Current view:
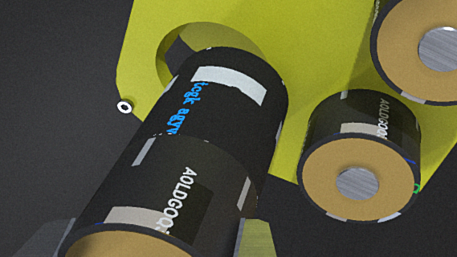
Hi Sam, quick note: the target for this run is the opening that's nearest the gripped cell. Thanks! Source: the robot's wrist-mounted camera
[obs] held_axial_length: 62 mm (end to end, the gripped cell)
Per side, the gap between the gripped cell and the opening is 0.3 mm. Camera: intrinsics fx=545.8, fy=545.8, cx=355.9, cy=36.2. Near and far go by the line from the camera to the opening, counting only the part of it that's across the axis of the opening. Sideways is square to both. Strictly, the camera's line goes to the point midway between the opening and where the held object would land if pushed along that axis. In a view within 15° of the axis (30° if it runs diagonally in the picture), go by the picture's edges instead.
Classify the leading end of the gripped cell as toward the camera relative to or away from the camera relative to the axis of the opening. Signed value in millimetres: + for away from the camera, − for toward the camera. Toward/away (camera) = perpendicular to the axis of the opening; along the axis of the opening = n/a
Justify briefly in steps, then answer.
Tip at (232, 94), opening at (213, 73)
Gap along the axis ≈ 0.3 mm
Pushed straight in, it lands at (232, 94)
Its miss has a component of 10.3 px away from the camera
Scale that way ≈ 2.73 px/mm
Offset = 10.3 / 2.73 = 3.8 mm
So: 3.8

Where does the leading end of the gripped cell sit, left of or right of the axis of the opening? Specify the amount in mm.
Right, 7.4 mm

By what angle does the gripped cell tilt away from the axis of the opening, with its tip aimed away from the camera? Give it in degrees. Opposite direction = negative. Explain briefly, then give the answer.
Tip at (232, 94)
50 mm back along its center line: (163, 237)
If it were straight, that would be at (162, 237)
The difference has a component of 0.9 px toward the camera
At about 3.04 px/mm, that's 0.9 / 3.04 = 0.3 mm
Its rear end leans asin(0.3 / 50) = 0° that way
So: 0

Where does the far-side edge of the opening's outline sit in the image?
(193, 112)

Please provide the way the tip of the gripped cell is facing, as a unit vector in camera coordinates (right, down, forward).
[0.09, -0.50, 0.86]

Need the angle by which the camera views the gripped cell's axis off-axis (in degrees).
40°

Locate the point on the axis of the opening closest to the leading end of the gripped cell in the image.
(213, 74)

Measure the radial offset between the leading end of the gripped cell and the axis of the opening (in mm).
8.3 mm
